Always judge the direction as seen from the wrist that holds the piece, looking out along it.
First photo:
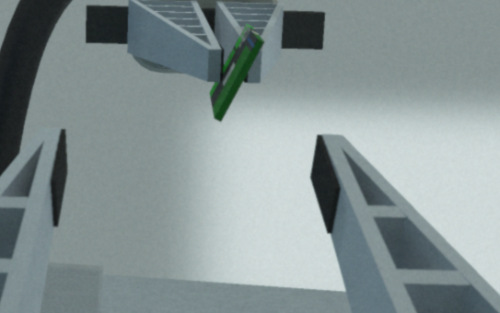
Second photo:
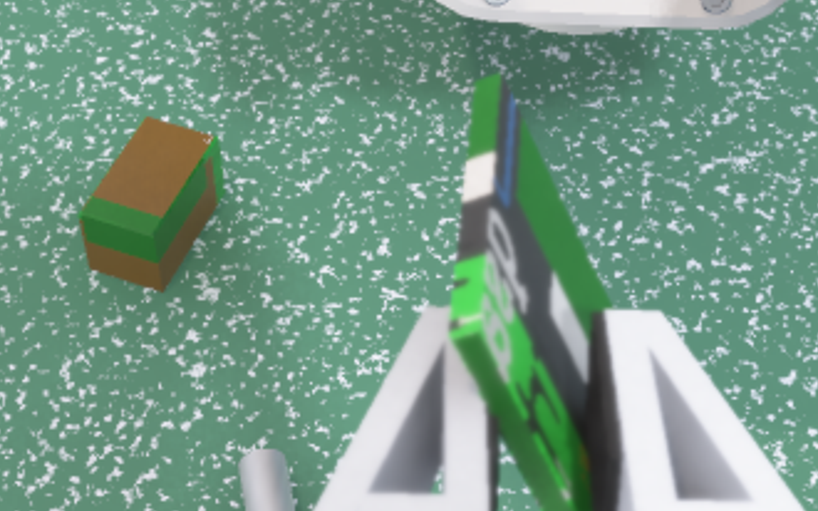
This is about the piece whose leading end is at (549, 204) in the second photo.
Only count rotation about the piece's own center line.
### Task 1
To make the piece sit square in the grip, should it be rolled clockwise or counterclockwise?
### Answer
clockwise

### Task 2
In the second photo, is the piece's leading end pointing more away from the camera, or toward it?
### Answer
away
